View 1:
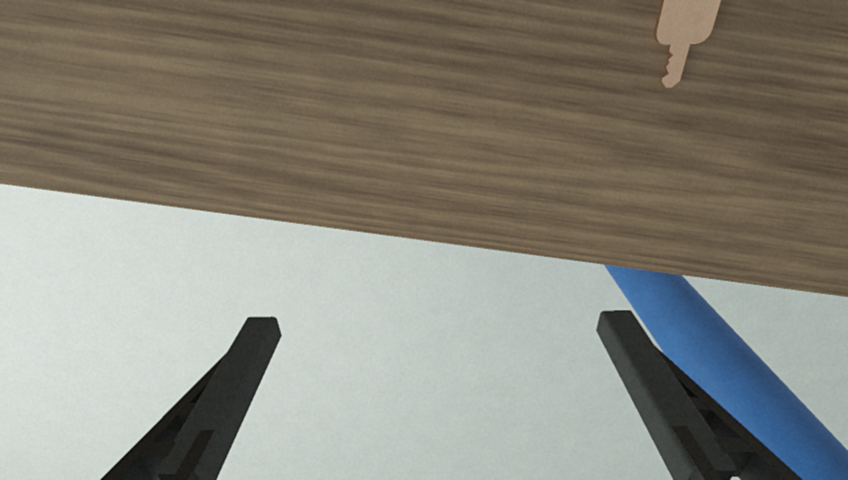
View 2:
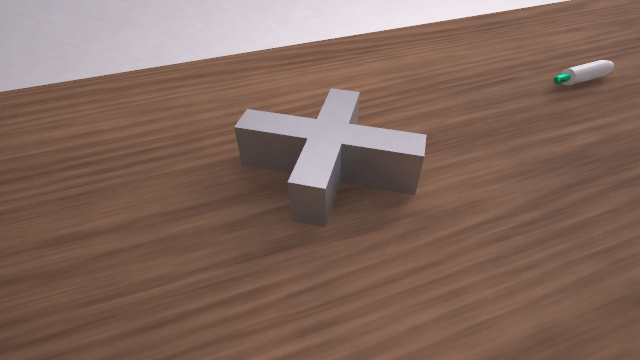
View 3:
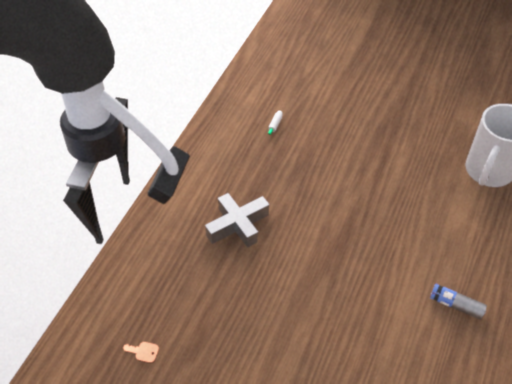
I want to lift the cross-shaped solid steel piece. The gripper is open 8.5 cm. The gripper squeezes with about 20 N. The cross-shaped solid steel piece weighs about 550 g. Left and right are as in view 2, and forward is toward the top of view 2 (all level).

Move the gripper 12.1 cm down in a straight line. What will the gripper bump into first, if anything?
Nothing
